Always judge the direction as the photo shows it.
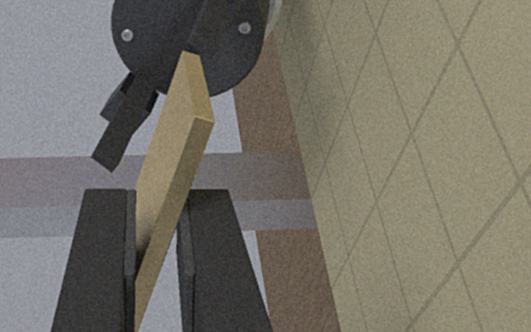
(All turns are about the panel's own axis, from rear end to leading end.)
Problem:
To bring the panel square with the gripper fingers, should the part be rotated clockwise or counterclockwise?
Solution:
Counterclockwise
